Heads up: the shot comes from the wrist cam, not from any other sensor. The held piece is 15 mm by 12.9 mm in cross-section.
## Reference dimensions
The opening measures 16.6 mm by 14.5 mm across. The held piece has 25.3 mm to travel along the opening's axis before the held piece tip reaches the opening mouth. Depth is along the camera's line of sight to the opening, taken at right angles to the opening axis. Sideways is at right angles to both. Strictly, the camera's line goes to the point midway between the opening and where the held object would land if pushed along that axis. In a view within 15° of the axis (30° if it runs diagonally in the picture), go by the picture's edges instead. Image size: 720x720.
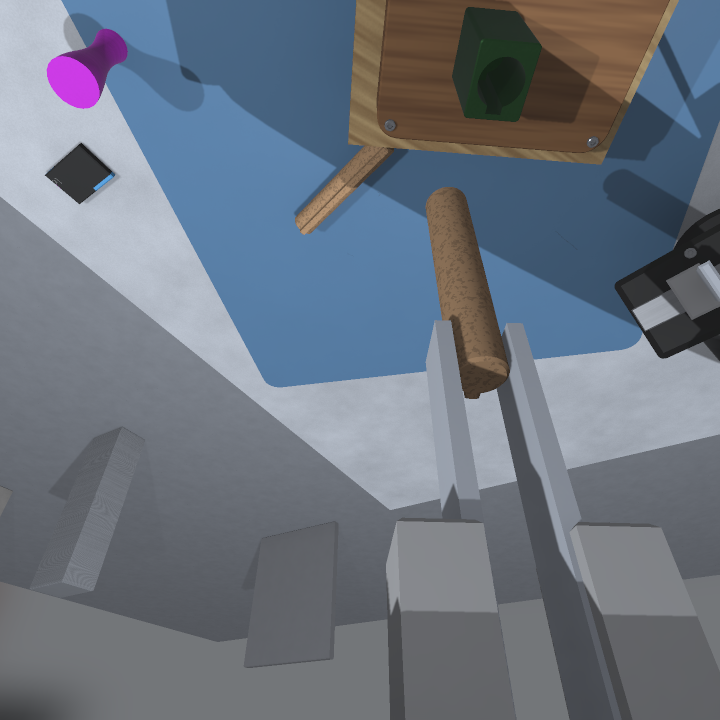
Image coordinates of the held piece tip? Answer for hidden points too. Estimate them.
[445, 204]
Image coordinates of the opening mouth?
[501, 83]
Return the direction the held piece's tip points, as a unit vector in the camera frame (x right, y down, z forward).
[0.01, -0.76, 0.66]
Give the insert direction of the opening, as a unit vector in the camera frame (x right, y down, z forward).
[0.01, -0.76, 0.66]
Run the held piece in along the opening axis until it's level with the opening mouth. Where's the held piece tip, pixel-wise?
[438, 165]
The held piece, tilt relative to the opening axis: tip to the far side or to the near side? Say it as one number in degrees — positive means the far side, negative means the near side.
0.0
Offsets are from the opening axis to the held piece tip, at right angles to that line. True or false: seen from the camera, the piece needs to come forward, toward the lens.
True
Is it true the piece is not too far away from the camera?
No
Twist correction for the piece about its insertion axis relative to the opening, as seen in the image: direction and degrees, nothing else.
clockwise 2.0°
